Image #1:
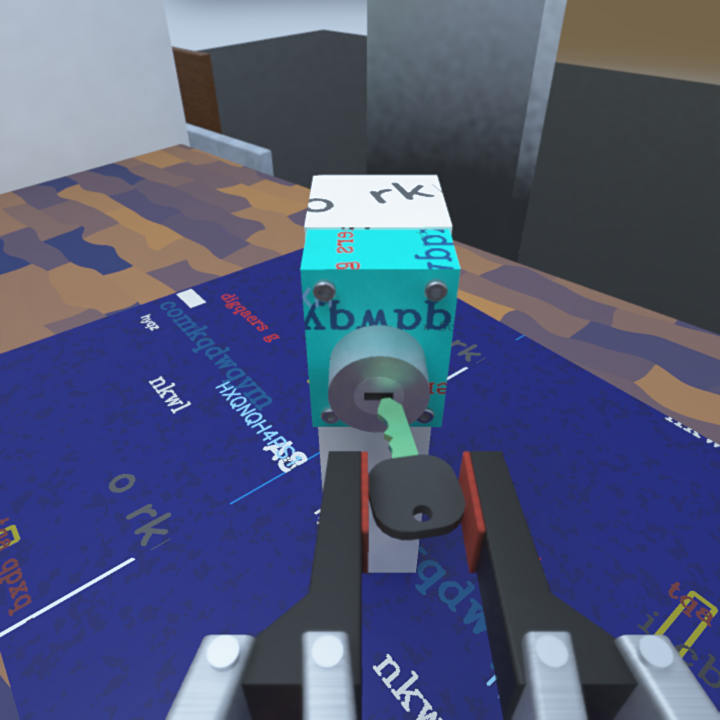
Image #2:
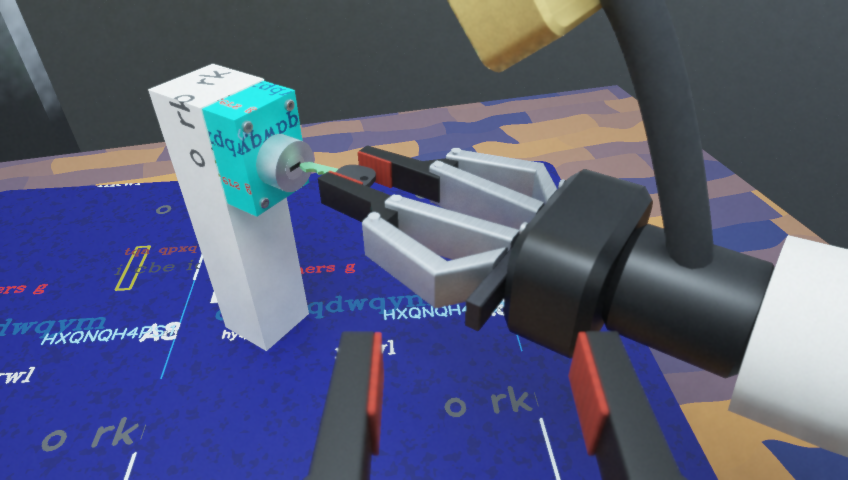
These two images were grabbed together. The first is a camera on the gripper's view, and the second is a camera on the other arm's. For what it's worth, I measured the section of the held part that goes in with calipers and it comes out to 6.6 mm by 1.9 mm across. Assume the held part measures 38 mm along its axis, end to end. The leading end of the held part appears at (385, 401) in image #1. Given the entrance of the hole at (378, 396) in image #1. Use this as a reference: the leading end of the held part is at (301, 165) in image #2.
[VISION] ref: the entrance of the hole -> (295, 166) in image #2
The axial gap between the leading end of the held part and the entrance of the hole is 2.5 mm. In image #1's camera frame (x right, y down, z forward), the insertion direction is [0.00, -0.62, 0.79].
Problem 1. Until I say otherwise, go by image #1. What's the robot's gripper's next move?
Swing the held part's rear end 10° left, pivoting on its tip. Move the held part 2 mm left. Then guide it straight in.
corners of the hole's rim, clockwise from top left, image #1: (364, 392), (393, 392), (393, 400), (364, 400)
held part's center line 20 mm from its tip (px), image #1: (404, 462)
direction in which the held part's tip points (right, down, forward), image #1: [-0.18, -0.62, 0.77]
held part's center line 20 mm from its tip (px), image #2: (337, 174)
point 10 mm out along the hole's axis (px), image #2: (310, 172)
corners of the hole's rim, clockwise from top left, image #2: (289, 167), (300, 161), (300, 165), (290, 172)
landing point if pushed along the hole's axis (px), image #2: (297, 164)
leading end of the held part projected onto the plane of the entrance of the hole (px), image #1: (385, 394)
